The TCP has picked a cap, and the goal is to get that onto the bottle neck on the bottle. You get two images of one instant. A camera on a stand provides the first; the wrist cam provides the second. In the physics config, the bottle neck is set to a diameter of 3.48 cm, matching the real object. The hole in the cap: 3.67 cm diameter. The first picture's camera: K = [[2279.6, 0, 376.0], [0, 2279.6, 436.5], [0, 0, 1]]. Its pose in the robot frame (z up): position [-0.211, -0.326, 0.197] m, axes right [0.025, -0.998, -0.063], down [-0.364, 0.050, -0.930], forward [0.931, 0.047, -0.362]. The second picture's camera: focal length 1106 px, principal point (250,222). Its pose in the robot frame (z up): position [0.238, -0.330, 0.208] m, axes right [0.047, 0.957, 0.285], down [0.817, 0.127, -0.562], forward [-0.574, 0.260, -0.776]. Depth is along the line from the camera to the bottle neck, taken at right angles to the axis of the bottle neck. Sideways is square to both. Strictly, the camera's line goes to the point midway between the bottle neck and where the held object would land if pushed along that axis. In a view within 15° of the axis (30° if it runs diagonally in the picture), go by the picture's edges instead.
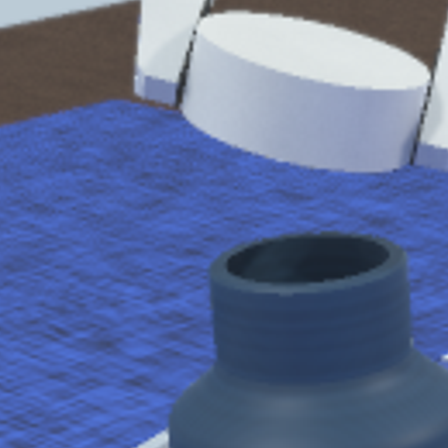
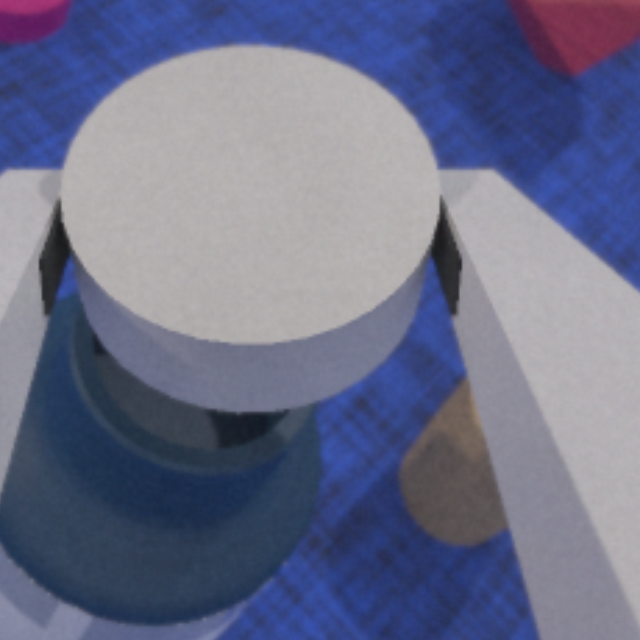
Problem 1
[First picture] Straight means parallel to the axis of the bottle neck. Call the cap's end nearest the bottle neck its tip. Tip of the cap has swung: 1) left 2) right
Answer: 1
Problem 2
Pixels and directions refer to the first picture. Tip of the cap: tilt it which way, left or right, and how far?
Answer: 16° to the right
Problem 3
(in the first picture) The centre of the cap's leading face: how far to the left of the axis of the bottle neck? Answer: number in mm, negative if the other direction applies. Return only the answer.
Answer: 0.1
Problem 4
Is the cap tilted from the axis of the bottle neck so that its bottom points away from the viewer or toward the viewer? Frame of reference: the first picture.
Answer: Away
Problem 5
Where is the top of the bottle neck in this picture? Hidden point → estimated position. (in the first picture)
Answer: (307,259)
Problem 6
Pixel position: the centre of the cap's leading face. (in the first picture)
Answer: (296,132)
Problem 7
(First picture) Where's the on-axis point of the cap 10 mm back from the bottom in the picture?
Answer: (309,75)
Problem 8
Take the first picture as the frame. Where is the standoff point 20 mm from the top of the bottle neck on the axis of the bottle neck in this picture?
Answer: (298,146)
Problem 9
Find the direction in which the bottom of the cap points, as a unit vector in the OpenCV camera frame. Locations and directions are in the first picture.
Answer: [-0.22, 0.90, 0.38]
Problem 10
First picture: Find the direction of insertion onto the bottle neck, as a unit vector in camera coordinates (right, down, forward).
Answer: [0.06, 0.93, 0.36]
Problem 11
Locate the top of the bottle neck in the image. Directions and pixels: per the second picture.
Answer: (200,347)
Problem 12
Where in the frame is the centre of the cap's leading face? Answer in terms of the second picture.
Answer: (250,258)
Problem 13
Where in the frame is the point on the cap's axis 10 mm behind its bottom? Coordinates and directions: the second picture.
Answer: (250,205)
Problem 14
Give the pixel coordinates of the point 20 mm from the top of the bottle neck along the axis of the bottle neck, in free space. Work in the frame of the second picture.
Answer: (243,267)
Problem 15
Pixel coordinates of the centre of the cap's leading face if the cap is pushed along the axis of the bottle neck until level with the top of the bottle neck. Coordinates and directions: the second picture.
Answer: (201,349)
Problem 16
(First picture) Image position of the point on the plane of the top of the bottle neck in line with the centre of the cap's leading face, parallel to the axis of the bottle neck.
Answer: (306,258)
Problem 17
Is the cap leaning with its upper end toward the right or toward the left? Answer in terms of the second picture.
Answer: Its upper end is leaning toward the left.
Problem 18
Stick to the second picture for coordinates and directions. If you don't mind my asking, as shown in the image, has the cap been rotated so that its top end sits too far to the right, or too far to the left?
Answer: Its top end sits 15° too far to the left.
